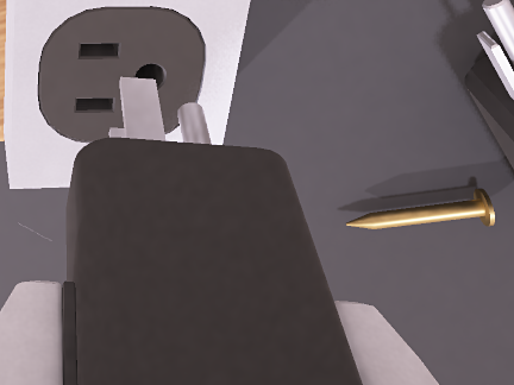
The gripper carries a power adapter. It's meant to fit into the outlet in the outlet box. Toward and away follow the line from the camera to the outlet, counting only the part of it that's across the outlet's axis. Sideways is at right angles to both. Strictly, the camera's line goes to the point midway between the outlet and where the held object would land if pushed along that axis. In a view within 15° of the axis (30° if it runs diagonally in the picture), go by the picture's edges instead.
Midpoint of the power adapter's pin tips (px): (158, 107)
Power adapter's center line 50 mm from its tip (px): (202, 371)
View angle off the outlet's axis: 32.5°
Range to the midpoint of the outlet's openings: 14.6 cm
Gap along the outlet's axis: 14 mm
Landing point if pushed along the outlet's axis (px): (140, 70)
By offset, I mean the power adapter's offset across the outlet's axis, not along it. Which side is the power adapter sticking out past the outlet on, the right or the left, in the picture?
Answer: right
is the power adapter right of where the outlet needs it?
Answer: yes
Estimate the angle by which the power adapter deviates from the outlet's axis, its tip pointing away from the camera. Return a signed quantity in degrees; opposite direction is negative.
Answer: -6.9
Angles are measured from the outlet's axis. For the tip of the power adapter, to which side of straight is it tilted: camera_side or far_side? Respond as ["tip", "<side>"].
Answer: ["tip", "camera_side"]
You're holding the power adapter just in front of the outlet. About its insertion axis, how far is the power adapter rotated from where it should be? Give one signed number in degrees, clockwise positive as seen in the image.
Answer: +2.1°
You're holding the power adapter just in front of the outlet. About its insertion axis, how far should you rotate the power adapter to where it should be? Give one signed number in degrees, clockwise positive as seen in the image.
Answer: -2.1°
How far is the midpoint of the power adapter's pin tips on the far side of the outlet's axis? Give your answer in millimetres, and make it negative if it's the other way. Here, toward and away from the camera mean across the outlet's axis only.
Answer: 0
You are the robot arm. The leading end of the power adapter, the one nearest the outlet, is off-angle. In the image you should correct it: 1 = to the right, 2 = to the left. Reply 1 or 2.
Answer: 2
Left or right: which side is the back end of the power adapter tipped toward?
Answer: Left
